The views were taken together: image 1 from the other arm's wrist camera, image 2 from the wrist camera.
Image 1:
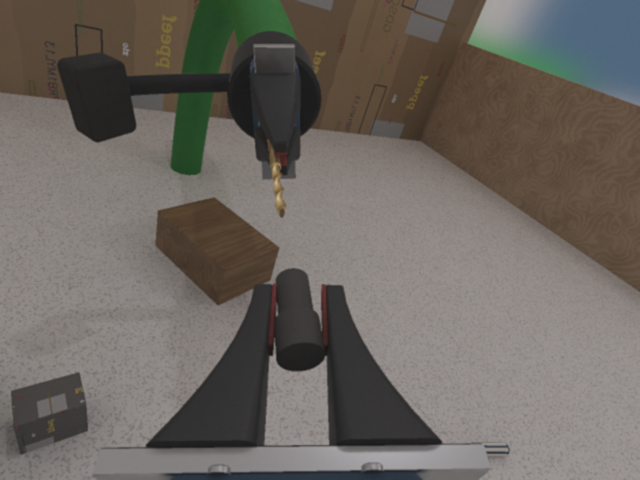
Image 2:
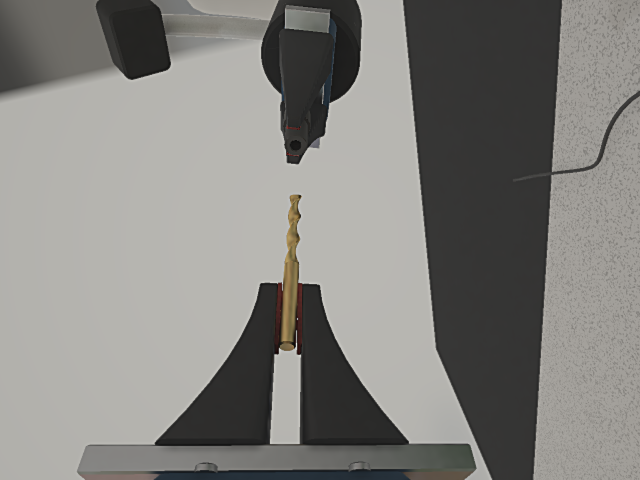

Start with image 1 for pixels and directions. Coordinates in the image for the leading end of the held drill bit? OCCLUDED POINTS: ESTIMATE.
(282, 213)
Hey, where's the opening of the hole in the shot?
(292, 279)
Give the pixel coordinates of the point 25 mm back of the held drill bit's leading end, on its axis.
(278, 183)
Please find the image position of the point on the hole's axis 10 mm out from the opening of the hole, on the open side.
(289, 260)
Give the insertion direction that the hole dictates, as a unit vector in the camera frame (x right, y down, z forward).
[0.14, 0.63, -0.76]
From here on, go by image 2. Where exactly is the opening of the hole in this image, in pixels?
(295, 145)
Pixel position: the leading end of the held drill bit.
(295, 196)
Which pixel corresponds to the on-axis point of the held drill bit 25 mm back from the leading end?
(293, 235)
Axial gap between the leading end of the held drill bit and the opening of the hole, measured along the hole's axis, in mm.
43.1 mm
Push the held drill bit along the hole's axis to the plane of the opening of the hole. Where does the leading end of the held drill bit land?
(297, 144)
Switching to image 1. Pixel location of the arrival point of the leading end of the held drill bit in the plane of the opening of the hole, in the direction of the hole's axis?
(289, 281)
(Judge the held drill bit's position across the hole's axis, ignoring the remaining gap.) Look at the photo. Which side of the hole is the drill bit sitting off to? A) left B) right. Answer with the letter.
A
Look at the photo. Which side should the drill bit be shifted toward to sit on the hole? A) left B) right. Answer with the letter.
B
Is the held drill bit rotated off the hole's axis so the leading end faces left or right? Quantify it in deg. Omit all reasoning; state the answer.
1° right
